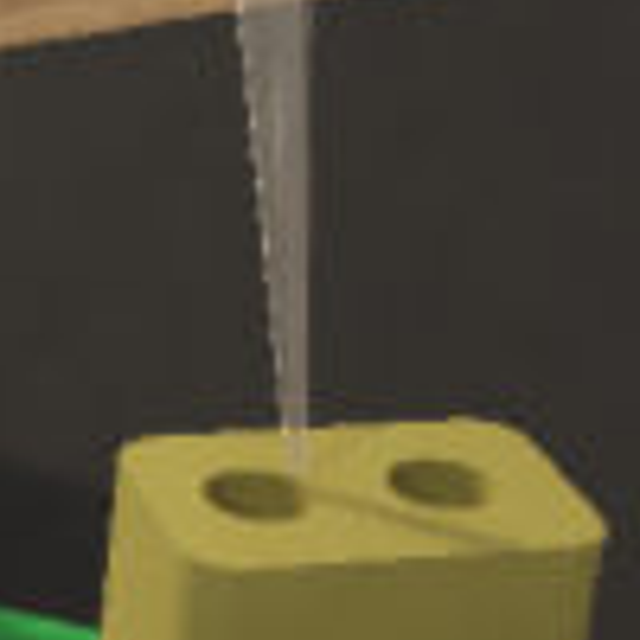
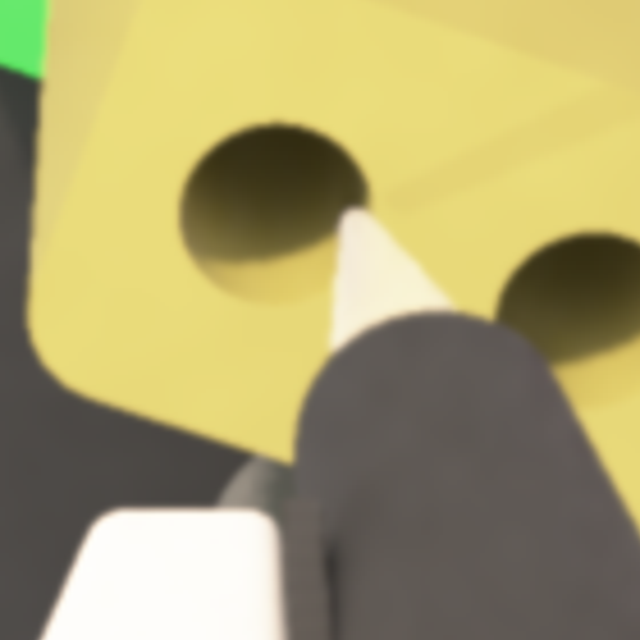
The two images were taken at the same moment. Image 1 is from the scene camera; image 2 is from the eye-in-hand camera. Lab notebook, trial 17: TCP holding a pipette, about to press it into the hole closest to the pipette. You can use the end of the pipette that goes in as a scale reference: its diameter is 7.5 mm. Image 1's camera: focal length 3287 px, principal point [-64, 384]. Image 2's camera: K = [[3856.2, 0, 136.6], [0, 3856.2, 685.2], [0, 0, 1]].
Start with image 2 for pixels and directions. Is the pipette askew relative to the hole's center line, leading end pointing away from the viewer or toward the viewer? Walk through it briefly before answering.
If it were straight, the pipette would be seen about 22° from end-on
It's seen about 9° from end-on
Its rear end leans 22 - 9 = 13° toward the viewer, so its leading end points away from the viewer
=> away

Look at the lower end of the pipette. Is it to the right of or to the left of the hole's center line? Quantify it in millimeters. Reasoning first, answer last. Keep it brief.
Leading end at [357, 225], hole at [275, 214]
Gap along the axis ≈ 1.2 mm
Pushed straight in, it lands at [356, 215]
Its miss has a component of 79.6 px to the right
Scale that way ≈ 20.81 px/mm
Offset = 79.6 / 20.81 = 3.8 mm
=> 3.8 mm right

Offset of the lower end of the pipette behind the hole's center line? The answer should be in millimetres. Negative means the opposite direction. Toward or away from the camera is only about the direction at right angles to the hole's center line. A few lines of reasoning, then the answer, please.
Image 2: leading end at [357, 225], hole at [275, 214]
Image 1: leading end at [296, 473], hole at [259, 495]
Let g be the gap along the axis, d the offset away from image 2's camera, and s the offset to the right in image 2
s ≈ 3.8 mm
In image 2 it looks 0.8 mm out along the axis: 0.37 g + 0.93 d - 0.03 s = 0.8
In image 1 it looks 2.2 mm out along the axis: 0.89 g - 0.29 d + 0.34 s = 2.2
Solving: g = 1.2 mm, d = 0.5 mm
=> +0.5
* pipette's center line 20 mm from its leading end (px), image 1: [285, 239]
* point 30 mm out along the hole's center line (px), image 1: [301, 158]
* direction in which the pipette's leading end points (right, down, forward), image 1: [0.07, 0.97, 0.25]
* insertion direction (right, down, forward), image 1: [-0.07, 0.90, 0.43]
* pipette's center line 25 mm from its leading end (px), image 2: [386, 310]
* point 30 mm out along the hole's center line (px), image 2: [298, 483]
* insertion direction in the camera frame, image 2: [0.00, -0.48, 0.88]
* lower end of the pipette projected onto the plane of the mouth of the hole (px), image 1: [295, 485]

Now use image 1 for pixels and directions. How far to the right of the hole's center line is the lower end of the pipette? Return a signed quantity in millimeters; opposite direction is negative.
+2.9

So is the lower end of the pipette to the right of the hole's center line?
yes
